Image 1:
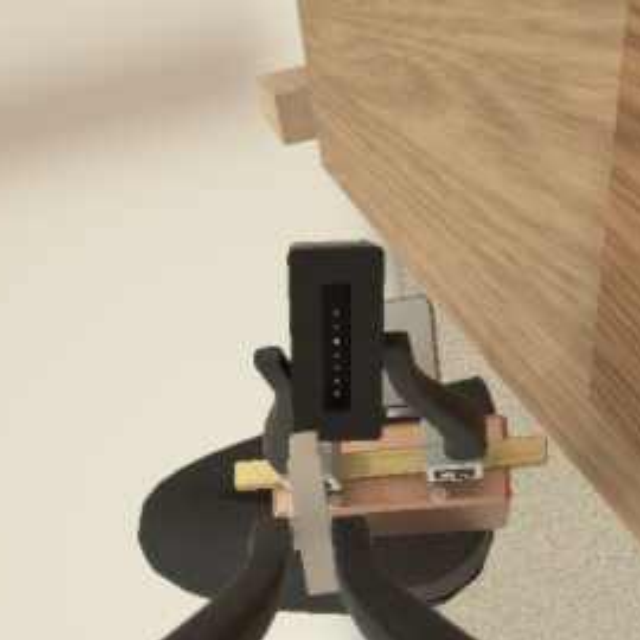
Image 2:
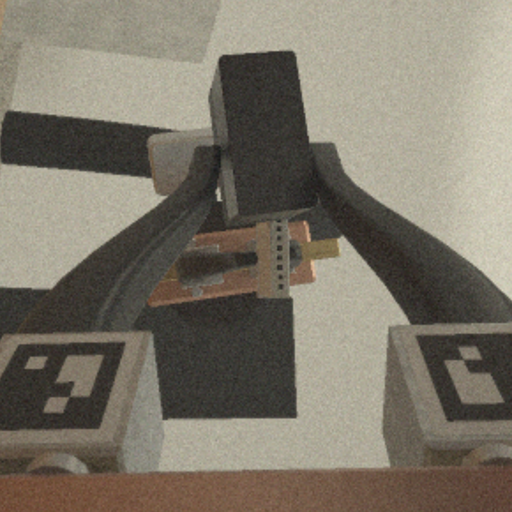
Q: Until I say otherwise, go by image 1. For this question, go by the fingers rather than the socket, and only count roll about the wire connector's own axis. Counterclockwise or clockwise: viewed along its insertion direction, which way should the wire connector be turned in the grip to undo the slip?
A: It should be turned clockwise in the grip.

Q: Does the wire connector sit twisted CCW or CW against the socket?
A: It sits twisted 7° CCW.

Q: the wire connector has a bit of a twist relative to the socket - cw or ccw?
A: ccw

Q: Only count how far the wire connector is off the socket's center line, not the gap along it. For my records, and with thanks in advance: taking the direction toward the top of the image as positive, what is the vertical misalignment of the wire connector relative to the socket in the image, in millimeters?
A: -26.1 mm

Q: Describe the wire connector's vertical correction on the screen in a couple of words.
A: Move it up

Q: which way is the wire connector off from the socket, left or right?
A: left
